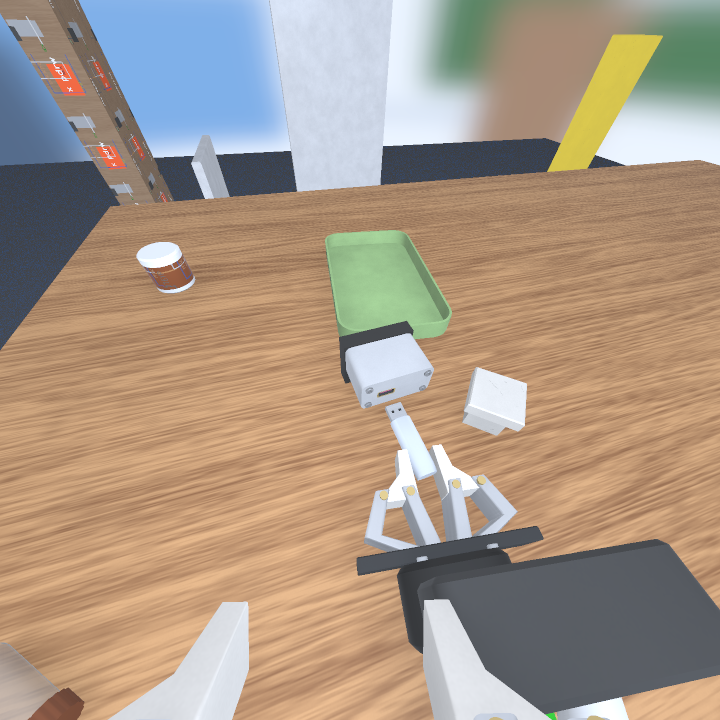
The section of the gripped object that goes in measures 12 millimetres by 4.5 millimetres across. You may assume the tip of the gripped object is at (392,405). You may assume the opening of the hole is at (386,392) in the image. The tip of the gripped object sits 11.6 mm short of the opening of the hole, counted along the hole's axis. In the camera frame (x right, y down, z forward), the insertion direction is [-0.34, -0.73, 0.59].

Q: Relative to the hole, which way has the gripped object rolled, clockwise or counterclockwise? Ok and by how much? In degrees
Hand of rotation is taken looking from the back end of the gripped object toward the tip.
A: Hard to tell from this view: somewhere between 19° clockwise and 10° counterclockwise. I'd look again from closer, or from another side.
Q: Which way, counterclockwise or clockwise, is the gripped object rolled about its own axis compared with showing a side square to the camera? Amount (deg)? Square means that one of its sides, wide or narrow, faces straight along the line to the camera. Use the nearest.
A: Unclear from this view: probably between 30° clockwise and 2° clockwise. I'd look again from closer, or from another side.
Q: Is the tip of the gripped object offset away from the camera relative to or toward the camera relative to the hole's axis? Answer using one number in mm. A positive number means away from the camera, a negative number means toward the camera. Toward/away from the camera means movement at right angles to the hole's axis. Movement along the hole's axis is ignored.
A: 0
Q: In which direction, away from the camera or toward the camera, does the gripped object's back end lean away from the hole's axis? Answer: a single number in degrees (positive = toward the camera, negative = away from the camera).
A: 0
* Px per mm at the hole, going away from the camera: 0.6
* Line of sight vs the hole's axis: 63°
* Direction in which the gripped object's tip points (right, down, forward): [-0.34, -0.73, 0.59]
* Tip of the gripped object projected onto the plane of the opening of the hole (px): (386,392)
